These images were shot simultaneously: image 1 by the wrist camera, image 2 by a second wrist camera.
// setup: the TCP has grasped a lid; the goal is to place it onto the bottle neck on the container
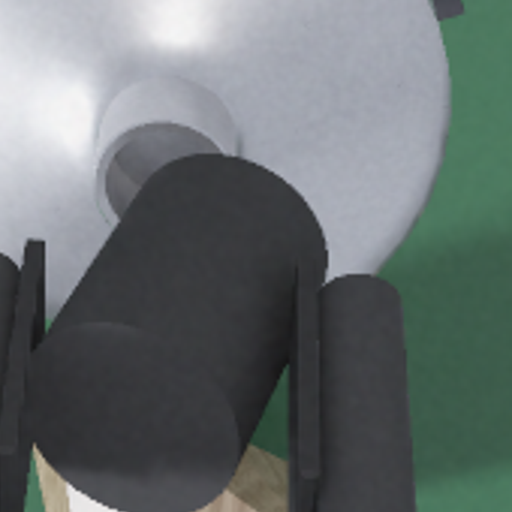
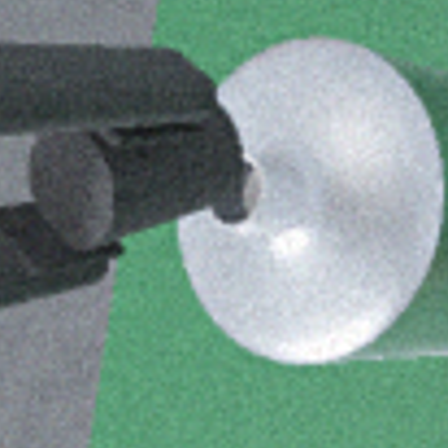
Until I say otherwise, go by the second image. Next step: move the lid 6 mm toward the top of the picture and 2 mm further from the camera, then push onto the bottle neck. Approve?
Not yet. That move goes the wrong way. Tilt the lid's tail end 17° toward the top of the picture and 3° nearer to the camera, pivoting on its leading end. Shift the lid 6 mm toward the bottom of the picture and 2 mm further from the camera. Then slide it straight on.
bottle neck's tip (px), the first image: [164, 185]
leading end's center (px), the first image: [228, 241]
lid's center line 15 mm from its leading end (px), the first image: [174, 338]
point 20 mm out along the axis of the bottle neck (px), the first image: [155, 288]
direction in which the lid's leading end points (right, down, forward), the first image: [0.39, -0.39, 0.84]
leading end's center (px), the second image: [200, 149]
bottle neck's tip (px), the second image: [233, 190]
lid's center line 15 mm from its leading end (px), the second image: [129, 169]
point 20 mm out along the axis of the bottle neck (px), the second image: [149, 179]
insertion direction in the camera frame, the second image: [0.67, 0.15, 0.72]
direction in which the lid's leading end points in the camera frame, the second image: [0.72, -0.15, 0.68]
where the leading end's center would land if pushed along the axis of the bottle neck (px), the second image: [249, 157]
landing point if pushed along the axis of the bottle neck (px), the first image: [229, 181]
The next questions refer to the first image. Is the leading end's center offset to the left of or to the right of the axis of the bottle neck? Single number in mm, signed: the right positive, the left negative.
+6
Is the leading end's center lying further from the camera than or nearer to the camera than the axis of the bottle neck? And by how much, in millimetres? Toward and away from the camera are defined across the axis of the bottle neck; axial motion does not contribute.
1 mm nearer
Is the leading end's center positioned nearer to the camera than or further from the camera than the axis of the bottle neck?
nearer
